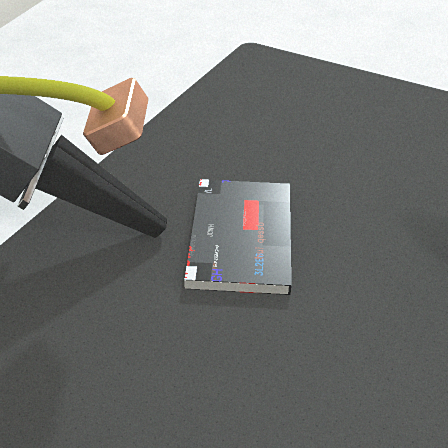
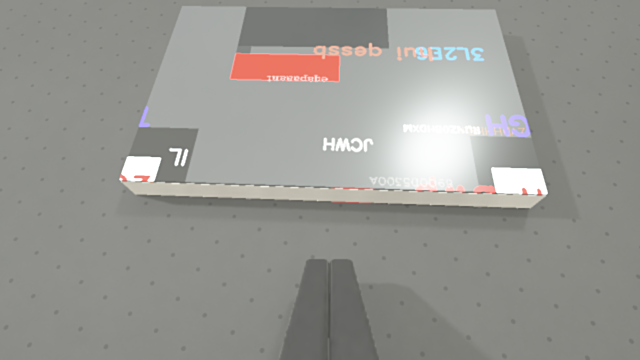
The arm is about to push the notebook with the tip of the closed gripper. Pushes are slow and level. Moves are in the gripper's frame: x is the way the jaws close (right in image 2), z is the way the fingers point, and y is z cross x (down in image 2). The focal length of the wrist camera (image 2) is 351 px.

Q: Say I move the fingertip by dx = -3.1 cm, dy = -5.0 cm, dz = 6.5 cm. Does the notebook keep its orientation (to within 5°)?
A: No.
